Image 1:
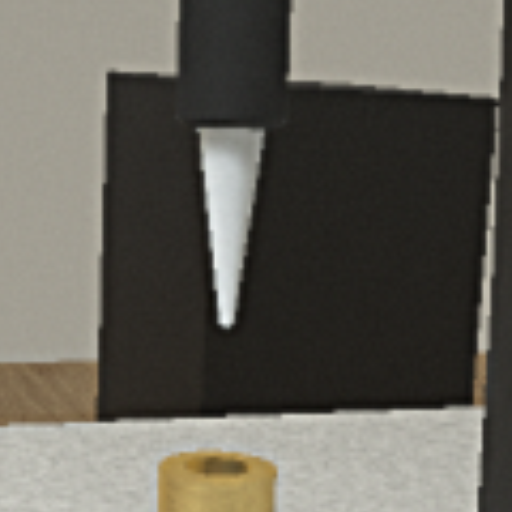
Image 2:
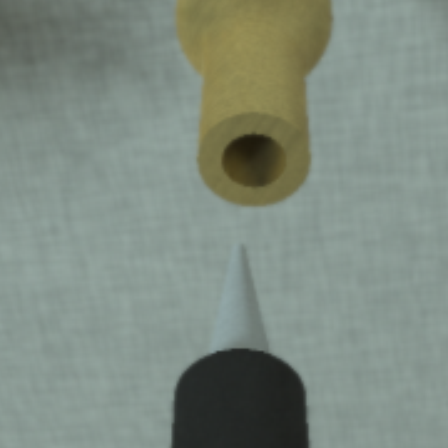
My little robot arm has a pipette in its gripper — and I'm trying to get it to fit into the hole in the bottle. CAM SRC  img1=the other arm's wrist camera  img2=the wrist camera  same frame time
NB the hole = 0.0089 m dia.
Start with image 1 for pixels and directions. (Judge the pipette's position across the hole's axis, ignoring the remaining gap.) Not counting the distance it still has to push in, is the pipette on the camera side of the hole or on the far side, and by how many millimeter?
On the camera side, 2 mm.
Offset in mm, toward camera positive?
2 mm
